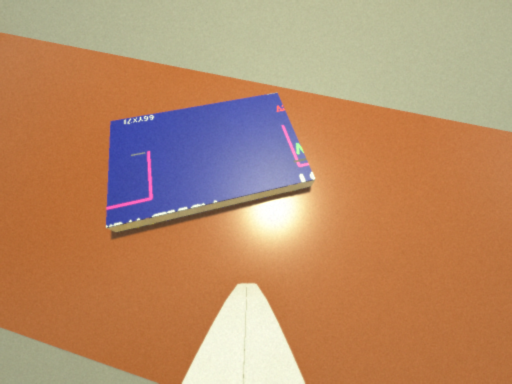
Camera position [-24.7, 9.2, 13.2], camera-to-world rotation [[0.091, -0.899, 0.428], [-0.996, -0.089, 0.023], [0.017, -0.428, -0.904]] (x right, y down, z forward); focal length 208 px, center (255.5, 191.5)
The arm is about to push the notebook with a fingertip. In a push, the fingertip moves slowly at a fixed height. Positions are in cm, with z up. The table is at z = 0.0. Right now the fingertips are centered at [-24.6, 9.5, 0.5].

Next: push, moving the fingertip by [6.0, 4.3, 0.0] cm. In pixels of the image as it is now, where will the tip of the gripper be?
[194, 184]

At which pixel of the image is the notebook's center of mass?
[208, 153]

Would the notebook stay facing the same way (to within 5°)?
No

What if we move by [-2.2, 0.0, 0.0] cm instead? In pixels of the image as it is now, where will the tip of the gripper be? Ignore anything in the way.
[242, 334]

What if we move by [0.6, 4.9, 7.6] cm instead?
[39, 234]
